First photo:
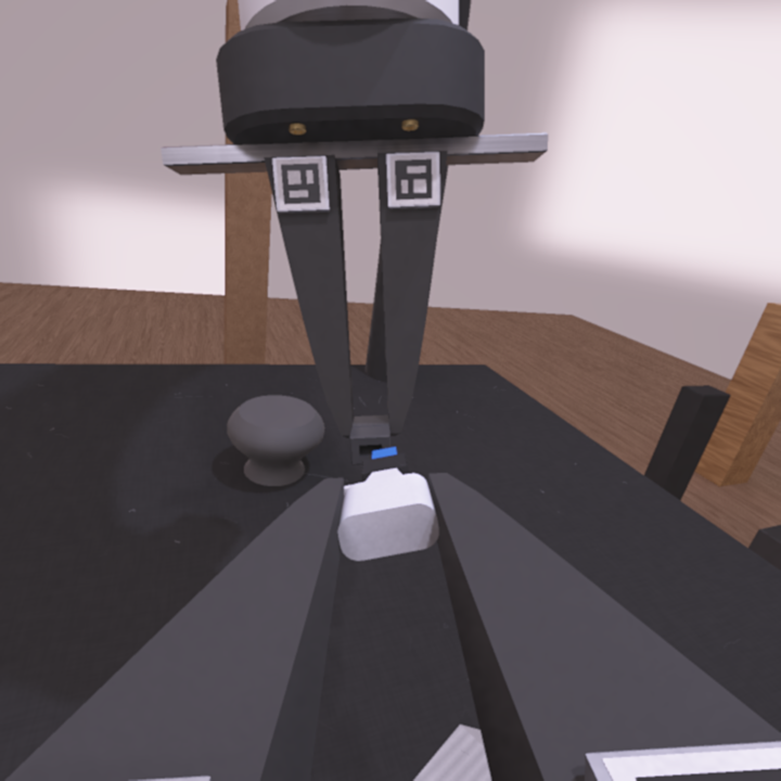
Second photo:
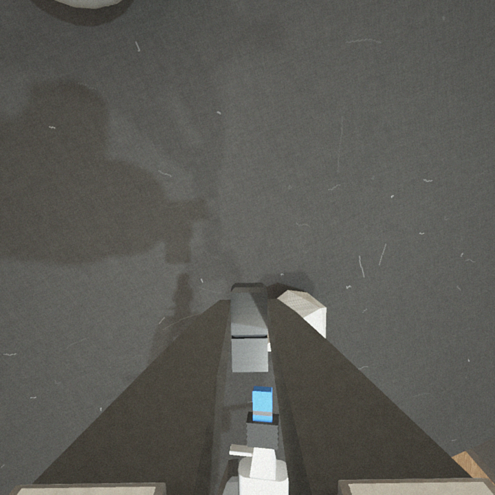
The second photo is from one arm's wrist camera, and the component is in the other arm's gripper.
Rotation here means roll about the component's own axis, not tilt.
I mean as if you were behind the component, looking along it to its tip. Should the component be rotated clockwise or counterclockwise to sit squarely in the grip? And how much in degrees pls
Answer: Clockwise, 8 deg
